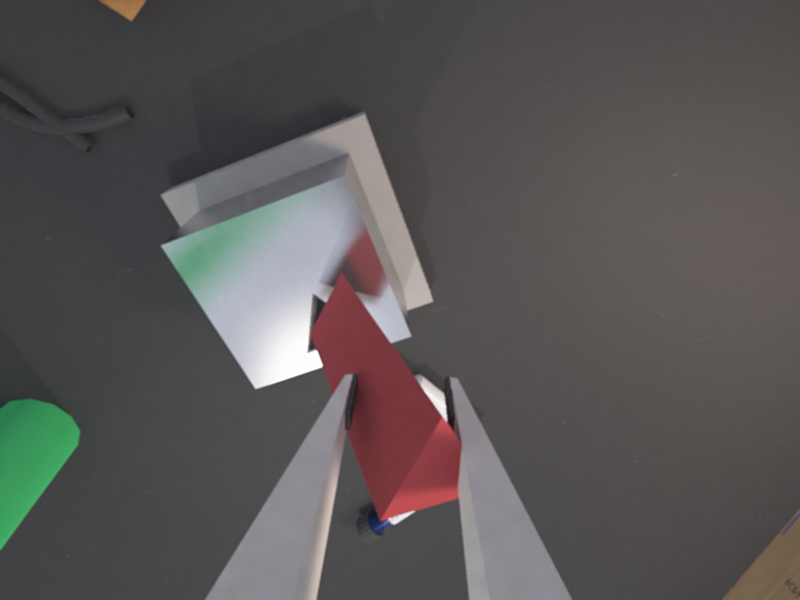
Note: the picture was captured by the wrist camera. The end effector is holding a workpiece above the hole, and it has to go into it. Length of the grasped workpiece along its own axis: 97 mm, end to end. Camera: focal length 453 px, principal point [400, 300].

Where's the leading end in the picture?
[343, 310]

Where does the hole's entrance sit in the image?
[330, 327]

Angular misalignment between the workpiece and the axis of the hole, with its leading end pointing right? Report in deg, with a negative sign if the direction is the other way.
-15

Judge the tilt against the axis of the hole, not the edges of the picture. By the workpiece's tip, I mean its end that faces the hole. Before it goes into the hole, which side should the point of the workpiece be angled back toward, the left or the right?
It should be angled back toward the right.

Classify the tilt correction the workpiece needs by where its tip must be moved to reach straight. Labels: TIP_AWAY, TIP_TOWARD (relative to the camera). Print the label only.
TIP_TOWARD

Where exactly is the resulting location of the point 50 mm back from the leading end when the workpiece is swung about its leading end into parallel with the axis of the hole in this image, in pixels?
[336, 389]

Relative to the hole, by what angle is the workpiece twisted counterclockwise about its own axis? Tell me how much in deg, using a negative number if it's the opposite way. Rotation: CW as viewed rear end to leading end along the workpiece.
-21

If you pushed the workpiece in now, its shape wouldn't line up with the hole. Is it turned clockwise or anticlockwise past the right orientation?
It's turned clockwise past it.

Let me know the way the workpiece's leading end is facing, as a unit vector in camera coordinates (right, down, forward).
[-0.33, -0.37, 0.87]

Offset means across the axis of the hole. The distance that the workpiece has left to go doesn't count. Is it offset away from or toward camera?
Toward

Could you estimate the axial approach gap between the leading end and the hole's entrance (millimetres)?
11.9 mm

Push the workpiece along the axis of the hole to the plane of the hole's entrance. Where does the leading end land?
[344, 297]
